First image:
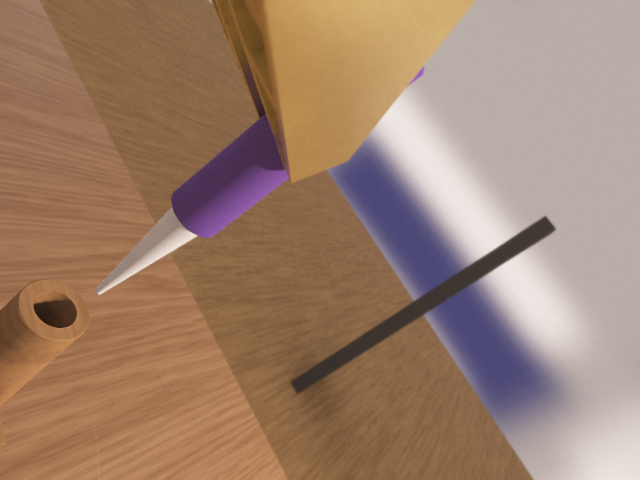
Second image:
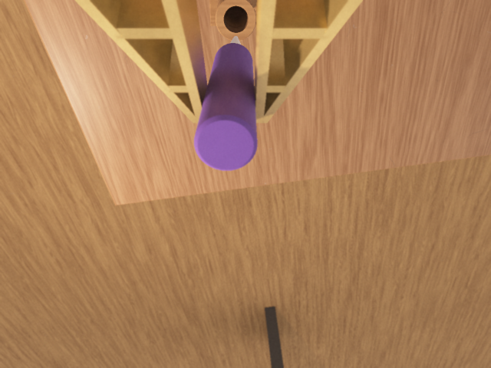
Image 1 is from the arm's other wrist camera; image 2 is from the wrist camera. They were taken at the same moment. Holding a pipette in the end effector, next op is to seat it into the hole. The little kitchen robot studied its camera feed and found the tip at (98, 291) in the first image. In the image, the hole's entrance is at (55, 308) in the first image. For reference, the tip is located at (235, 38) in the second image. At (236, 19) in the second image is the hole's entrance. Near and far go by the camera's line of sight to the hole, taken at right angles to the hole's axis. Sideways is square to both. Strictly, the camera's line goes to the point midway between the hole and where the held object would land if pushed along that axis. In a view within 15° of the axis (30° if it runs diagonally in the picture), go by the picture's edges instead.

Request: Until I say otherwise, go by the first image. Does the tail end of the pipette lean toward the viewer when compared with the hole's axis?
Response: Yes
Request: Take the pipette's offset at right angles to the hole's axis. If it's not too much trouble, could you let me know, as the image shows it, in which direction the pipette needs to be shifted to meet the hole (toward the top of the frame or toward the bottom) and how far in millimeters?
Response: Toward the top of the frame, 4.9 mm
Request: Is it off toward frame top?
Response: No
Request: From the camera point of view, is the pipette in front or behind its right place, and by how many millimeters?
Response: Behind, 5.1 mm
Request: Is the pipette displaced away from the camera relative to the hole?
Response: Yes
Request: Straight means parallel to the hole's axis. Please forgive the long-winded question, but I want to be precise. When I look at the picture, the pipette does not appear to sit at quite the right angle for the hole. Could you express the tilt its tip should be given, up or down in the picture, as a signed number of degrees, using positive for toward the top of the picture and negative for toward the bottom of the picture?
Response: -2°
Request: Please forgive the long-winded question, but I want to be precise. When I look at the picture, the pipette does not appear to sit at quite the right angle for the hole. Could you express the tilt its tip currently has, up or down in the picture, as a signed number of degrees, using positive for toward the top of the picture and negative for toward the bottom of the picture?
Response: +2°
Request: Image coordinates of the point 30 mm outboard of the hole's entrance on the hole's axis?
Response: (112, 255)
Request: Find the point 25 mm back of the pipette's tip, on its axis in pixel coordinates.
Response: (148, 250)
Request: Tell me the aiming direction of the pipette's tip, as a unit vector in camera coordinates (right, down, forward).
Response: [-0.78, 0.53, 0.34]
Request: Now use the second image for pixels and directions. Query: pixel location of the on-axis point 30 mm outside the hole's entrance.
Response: (238, 31)
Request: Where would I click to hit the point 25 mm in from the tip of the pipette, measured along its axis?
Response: (234, 50)
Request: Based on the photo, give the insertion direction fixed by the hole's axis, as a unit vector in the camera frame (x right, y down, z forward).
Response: [-0.05, -0.58, 0.81]
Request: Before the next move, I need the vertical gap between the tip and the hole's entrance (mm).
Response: 11.9 mm
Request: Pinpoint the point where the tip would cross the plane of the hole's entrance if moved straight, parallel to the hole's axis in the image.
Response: (235, 33)
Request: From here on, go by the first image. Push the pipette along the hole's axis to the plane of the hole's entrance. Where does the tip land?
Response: (77, 310)
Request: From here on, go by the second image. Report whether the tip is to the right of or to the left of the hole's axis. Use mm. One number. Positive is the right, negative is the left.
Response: -0.6
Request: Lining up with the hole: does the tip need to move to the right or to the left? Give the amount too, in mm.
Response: Right, 0.6 mm
